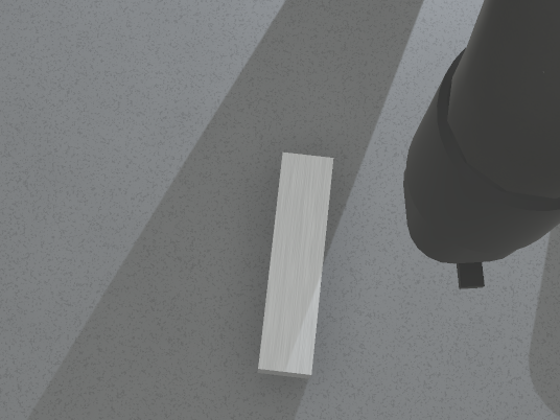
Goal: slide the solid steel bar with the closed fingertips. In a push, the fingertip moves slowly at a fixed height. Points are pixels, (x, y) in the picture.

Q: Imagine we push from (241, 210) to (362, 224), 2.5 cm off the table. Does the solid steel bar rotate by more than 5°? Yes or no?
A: Yes
